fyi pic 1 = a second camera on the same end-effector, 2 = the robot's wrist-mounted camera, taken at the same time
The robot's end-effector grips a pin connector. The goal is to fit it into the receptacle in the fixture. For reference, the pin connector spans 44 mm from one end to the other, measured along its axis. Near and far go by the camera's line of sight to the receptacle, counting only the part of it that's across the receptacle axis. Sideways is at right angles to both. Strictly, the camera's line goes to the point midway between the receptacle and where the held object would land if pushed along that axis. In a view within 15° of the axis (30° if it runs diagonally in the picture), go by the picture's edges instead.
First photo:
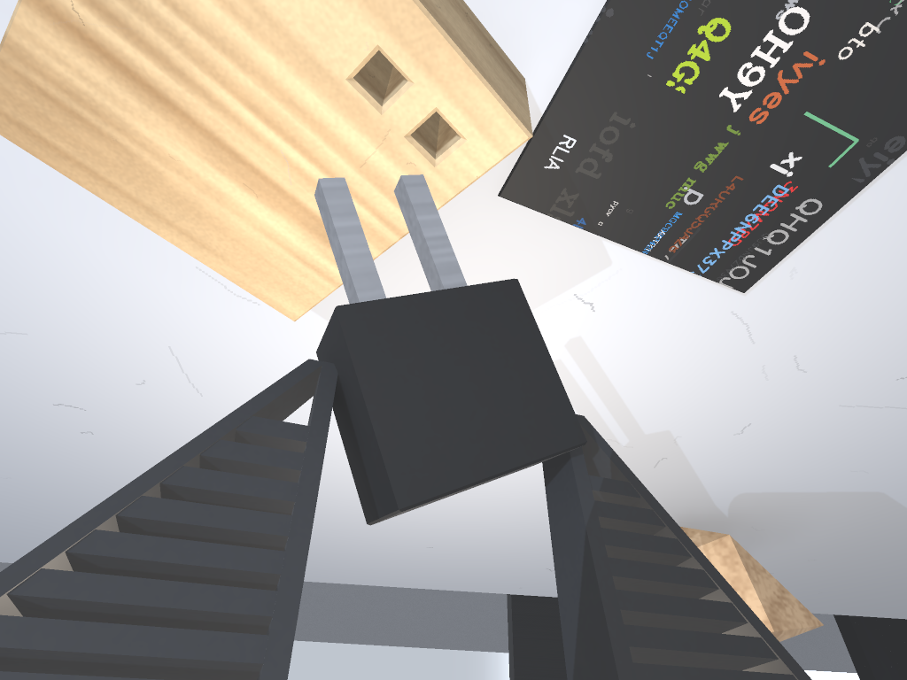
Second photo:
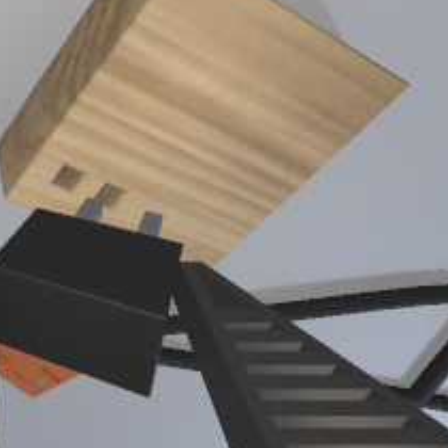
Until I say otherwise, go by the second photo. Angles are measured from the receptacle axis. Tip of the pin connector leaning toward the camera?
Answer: No
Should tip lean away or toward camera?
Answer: toward
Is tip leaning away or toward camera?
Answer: away
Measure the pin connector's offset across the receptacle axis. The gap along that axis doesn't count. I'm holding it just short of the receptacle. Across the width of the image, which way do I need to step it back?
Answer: To the left.
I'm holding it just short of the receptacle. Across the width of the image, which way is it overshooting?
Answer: To the right.
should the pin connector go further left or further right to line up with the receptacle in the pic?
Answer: further left
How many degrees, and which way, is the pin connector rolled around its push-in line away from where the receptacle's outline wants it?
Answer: 28° counterclockwise.
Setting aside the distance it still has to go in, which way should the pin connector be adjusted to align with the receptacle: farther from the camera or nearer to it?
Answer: Farther
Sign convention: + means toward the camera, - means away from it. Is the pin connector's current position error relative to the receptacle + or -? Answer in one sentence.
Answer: The error is +.
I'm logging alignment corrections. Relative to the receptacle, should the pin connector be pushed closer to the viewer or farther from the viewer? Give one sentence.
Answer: It should be pushed farther from the viewer.
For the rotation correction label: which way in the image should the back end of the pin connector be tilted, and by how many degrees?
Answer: Right, 19°
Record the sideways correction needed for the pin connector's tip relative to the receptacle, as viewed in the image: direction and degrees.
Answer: Left, 19°
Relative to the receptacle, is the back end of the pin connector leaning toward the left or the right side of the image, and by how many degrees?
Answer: Toward the left side, 19 degrees
